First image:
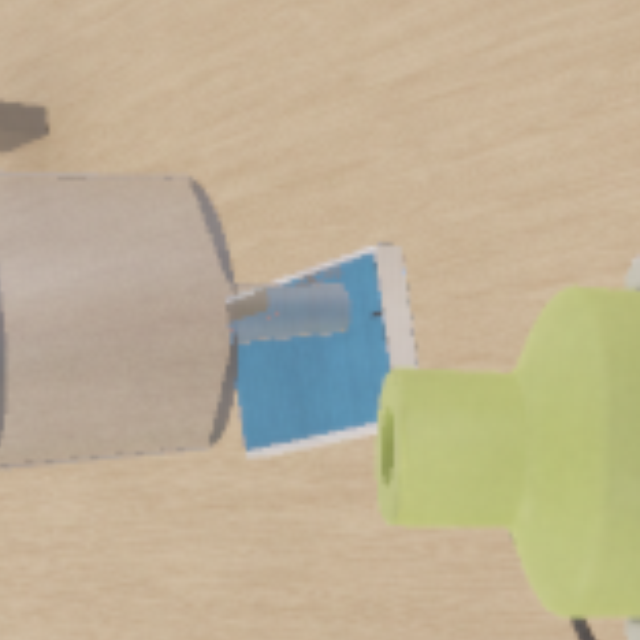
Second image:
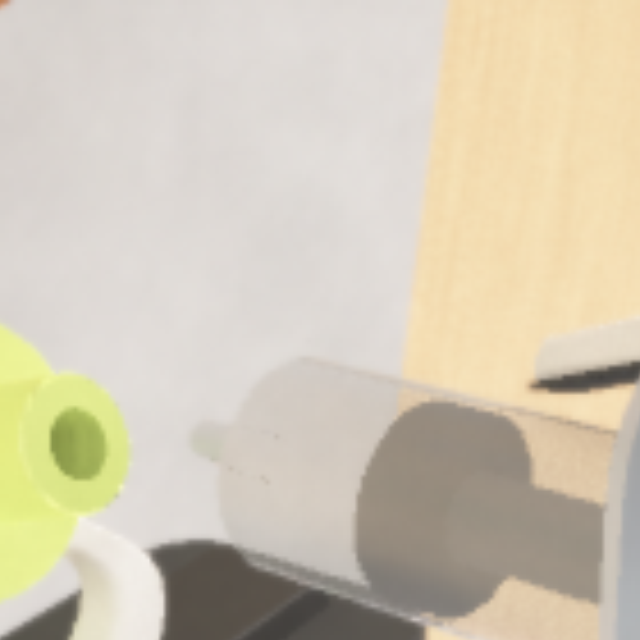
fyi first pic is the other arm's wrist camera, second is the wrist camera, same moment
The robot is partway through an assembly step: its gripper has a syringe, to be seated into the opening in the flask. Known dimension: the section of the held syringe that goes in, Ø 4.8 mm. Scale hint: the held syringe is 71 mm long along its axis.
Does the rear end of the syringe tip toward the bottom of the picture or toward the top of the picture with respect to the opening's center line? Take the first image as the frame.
Down

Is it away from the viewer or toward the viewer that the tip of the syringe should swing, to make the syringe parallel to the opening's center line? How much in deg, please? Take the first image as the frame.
Toward, 16 deg

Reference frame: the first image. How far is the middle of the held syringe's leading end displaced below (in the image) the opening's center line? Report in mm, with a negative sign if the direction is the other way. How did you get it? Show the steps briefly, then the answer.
Tip at (341, 308), opening at (387, 446)
Gap along the axis ≈ 4.8 mm
Pushed straight in, it lands at (399, 312)
Its miss has a component of 134.4 px toward the top of the picture
Scale that way ≈ 11.67 px/mm
Offset = 134.4 / 11.67 = 11.5 mm
=> -11.5

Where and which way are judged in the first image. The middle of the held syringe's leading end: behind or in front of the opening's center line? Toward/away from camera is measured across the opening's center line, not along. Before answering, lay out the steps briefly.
The first image: tip at (341, 308), opening at (387, 446)
The second image: tip at (203, 437), opening at (79, 444)
Let g be the gap along the axis, d the offset away from the first image's camera, and s the offset downward in the first image
s ≈ -11.5 mm
In the first image it looks 4.1 mm out along the axis: 0.99 g + 0.16 d + 0.01 s = 4.1
In the second image it looks 0.9 mm across the axis (down is positive): -0.98 d + 0.2 s = 0.9
Solving: g = 4.8 mm, d = -3.3 mm
=> In front
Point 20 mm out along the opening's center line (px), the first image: (143, 439)
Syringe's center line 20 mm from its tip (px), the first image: (92, 318)
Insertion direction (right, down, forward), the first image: [0.94, 0.03, 0.33]
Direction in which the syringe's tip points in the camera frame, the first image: [0.81, -0.10, 0.58]
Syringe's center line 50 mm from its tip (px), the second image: (624, 561)
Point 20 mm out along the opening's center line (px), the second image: (234, 424)
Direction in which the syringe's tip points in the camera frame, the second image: [-0.83, -0.26, 0.49]
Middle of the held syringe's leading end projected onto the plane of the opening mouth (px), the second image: (168, 442)
